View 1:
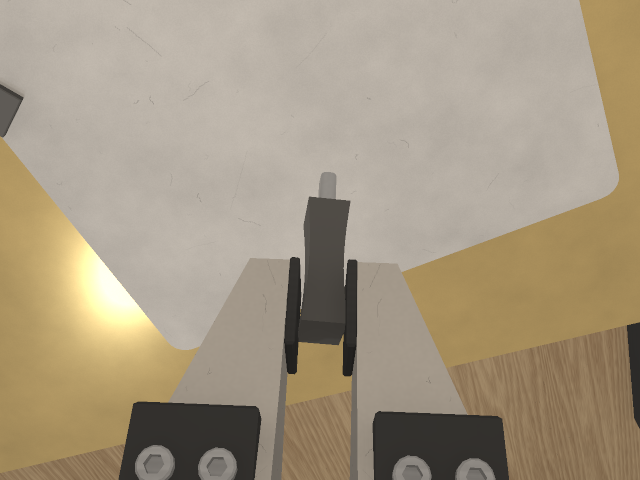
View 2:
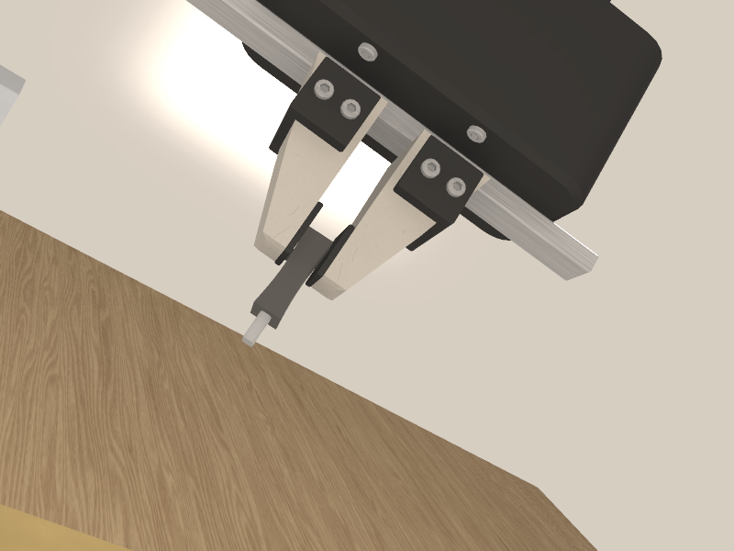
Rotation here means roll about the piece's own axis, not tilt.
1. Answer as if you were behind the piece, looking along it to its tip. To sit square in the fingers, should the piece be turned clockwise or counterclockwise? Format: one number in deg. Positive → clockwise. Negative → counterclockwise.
-6
